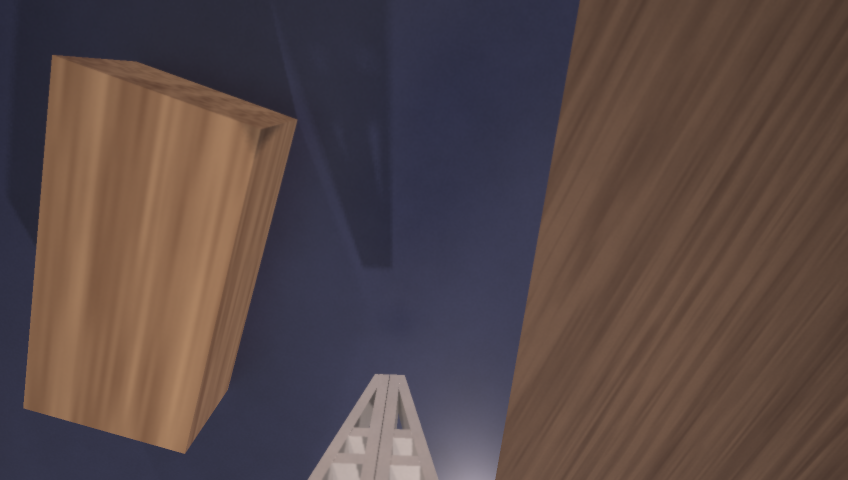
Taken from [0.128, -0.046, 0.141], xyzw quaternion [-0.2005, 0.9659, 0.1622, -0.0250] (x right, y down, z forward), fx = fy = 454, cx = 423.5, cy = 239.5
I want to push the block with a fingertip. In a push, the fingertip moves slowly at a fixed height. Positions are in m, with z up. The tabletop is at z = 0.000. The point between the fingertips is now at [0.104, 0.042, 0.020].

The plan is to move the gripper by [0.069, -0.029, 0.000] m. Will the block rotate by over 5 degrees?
Yes

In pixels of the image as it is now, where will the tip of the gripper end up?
[199, 220]
